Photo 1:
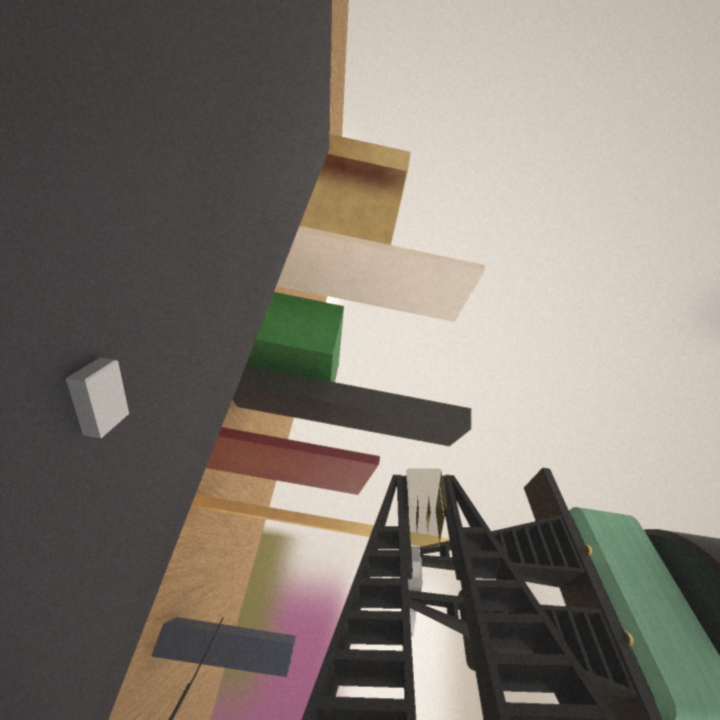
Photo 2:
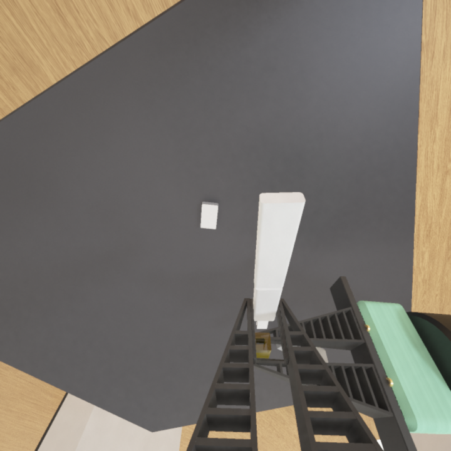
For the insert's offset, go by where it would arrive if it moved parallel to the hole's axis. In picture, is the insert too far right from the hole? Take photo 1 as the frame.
No

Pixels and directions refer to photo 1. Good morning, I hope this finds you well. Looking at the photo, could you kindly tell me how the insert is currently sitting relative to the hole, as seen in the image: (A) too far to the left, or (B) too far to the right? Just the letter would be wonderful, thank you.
A

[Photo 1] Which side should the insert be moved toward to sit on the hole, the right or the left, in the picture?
right
